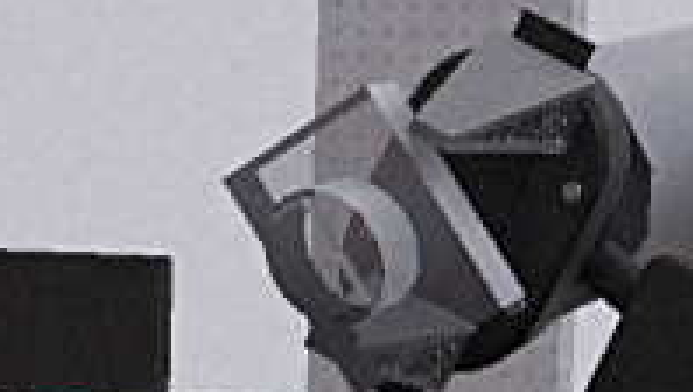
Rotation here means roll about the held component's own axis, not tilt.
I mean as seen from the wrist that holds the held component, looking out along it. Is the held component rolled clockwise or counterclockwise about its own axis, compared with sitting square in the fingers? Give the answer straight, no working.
Counterclockwise

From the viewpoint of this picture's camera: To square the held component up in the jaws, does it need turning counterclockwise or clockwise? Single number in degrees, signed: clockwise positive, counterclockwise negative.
-31

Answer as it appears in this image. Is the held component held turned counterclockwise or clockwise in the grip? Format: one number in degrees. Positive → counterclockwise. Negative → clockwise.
-31
